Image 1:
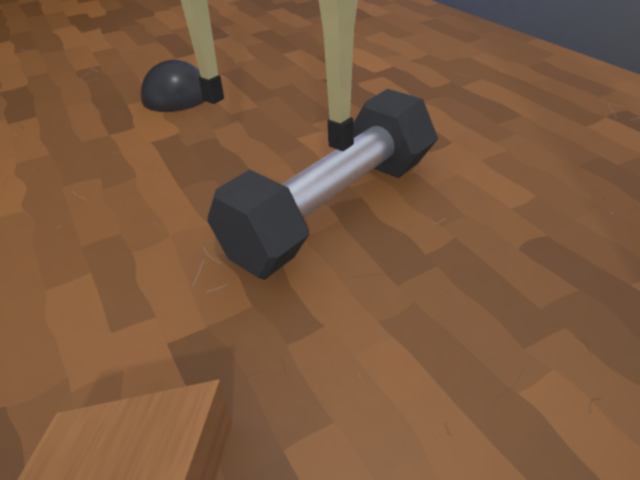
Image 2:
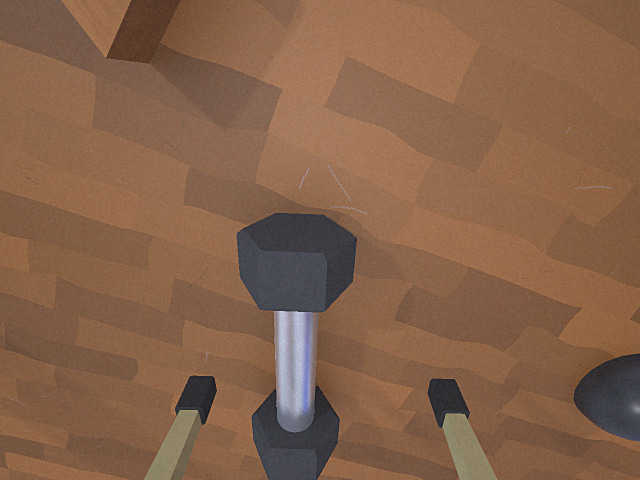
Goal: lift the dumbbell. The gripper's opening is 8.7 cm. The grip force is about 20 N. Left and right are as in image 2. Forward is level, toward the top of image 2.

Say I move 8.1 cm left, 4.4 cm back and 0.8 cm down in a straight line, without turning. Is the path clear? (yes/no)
yes
